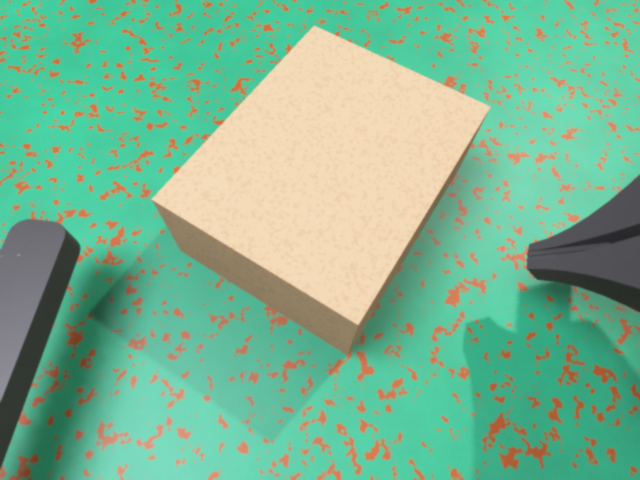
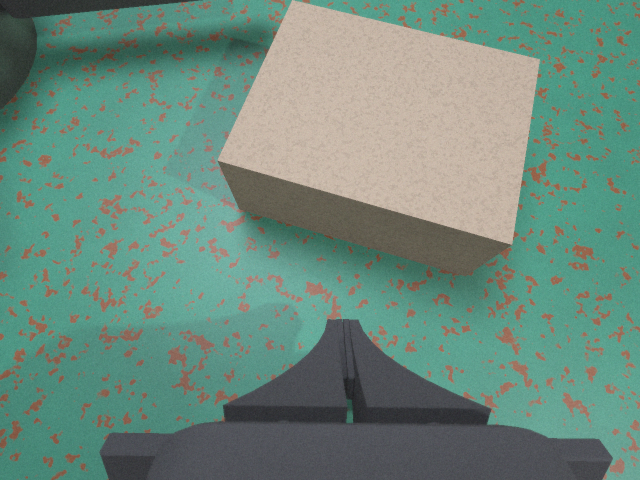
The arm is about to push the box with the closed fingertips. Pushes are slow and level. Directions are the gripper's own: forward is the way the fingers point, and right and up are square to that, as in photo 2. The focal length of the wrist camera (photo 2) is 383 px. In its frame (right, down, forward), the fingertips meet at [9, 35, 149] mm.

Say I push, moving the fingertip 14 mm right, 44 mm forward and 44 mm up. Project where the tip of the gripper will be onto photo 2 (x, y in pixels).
[371, 186]

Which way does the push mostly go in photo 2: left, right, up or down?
up

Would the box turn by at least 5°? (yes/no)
no
